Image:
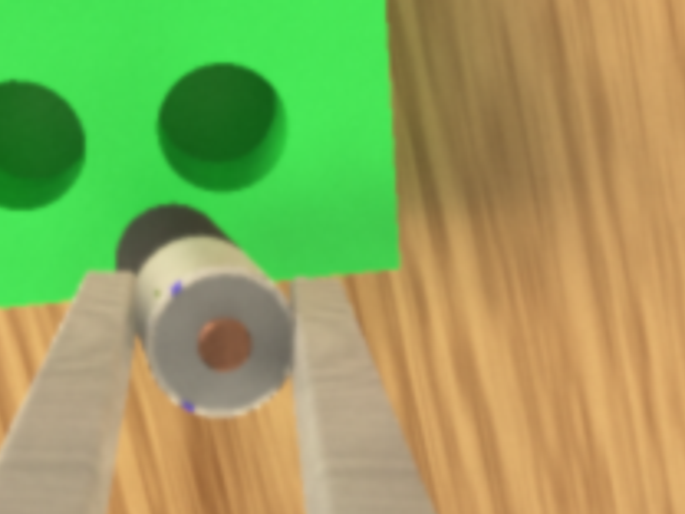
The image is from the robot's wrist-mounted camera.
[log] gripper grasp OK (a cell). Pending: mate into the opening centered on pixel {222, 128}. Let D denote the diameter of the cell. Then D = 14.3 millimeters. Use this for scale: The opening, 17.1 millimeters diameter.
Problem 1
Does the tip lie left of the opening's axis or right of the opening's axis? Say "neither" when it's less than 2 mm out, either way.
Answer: left
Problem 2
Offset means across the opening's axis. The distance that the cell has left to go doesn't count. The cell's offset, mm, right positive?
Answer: -7.1 mm
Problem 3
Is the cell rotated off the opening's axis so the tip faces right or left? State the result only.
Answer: left
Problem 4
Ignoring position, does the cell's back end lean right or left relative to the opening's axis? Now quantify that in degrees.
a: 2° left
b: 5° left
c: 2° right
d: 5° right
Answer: d
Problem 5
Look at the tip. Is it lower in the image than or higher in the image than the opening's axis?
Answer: lower
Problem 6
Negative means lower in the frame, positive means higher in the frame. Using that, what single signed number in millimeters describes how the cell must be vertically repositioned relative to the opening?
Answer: +14.9 mm
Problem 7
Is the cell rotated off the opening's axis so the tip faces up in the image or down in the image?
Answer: down
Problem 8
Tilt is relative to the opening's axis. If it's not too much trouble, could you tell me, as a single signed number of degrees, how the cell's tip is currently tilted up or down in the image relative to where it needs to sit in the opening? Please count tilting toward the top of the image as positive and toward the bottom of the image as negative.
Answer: -6°
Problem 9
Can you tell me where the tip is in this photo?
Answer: (171, 259)
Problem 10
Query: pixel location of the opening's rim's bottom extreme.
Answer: (224, 192)
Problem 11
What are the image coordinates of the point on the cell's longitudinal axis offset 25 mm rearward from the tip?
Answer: (193, 294)
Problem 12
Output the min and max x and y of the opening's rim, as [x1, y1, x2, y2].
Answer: [156, 62, 288, 192]
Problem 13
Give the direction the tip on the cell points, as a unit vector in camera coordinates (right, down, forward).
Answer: [-0.20, -0.16, 0.97]
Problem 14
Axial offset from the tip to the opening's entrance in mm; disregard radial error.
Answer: Unclear from nearly end-on: about 2 to 22 mm. A side view would help.
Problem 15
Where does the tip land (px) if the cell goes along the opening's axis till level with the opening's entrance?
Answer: (171, 241)
